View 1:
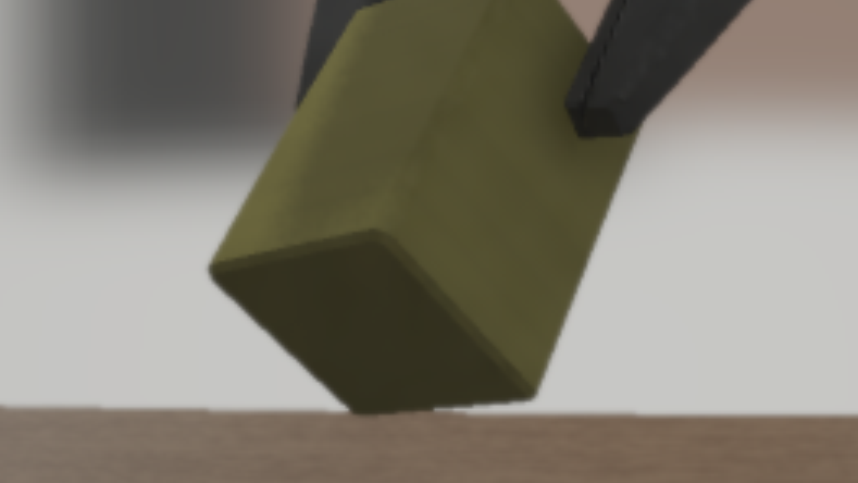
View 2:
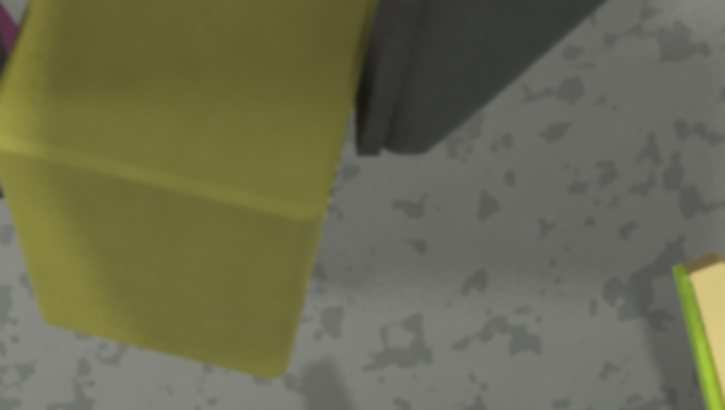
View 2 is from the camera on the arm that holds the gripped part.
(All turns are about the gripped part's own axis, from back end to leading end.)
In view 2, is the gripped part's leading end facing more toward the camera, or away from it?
Away

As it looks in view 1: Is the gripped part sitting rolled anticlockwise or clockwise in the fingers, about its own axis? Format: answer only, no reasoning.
Anticlockwise

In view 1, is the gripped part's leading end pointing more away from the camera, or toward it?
Toward

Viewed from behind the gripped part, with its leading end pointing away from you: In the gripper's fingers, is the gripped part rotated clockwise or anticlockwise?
Clockwise

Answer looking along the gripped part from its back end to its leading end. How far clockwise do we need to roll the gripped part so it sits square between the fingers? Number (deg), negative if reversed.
-15

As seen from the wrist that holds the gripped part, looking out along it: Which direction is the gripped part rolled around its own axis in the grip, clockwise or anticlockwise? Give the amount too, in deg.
Clockwise, 15°
